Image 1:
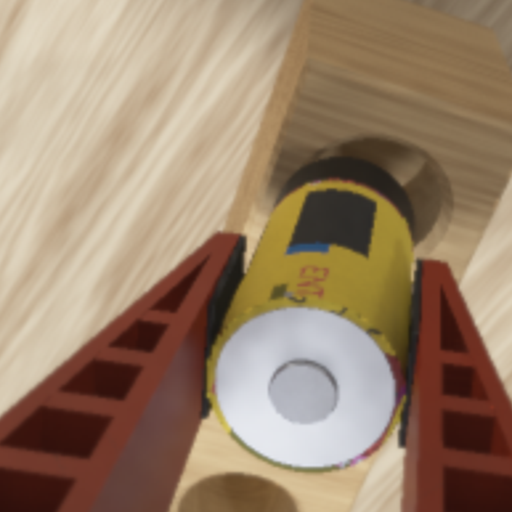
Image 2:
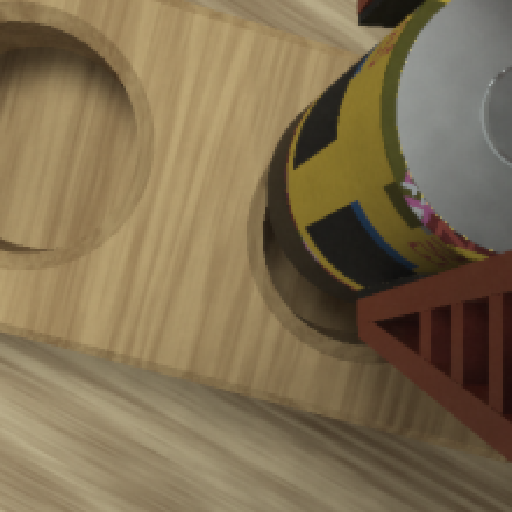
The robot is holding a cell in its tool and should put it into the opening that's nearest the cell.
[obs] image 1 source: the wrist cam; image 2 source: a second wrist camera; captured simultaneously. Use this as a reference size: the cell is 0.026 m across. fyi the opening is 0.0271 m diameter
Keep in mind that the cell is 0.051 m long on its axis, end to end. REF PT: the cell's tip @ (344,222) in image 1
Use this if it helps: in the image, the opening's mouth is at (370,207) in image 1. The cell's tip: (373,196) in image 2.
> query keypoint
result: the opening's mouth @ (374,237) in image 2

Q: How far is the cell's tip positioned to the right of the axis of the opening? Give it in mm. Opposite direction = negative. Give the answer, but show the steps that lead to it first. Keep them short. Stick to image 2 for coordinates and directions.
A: Tip at (373,196), opening at (374,237)
Gap along the axis ≈ 4.5 mm
Pushed straight in, it lands at (369,197)
Its miss has a component of 5.0 px left
Scale that way ≈ 8.13 px/mm
Offset = 5.0 / 8.13 = 0.6 mm
So: -0.6
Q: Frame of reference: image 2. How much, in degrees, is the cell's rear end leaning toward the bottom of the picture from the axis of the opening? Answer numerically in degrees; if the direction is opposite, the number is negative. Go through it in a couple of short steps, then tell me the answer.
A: Tip at (373,196)
30 mm back along its center line: (454,156)
If it were straight, that would be at (412,191)
The difference has a component of 35.5 px toward the top of the picture
At about 10.37 px/mm, that's 35.5 / 10.37 = 3.4 mm
Its rear end leans asin(3.4 / 30) = 7° that way, so its tip points toward the bottom of the picture
So: -7
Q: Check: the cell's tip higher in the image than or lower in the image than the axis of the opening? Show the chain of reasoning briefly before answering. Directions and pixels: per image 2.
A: Tip at (373,196), opening at (374,237)
Gap along the axis ≈ 4.5 mm
Pushed straight in, it lands at (369,197)
Its miss has a component of 40.4 px toward the top of the picture
Scale that way ≈ 8.25 px/mm
Offset = 40.4 / 8.25 = 4.9 mm
So: Higher
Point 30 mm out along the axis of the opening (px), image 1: (375,312)
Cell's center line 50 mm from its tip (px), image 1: (304,389)
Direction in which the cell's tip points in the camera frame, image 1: [0.10, -0.24, 0.97]
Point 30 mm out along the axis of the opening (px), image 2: (411,241)
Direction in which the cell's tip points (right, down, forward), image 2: [-0.28, 0.00, 0.96]
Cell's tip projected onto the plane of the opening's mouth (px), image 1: (344,208)
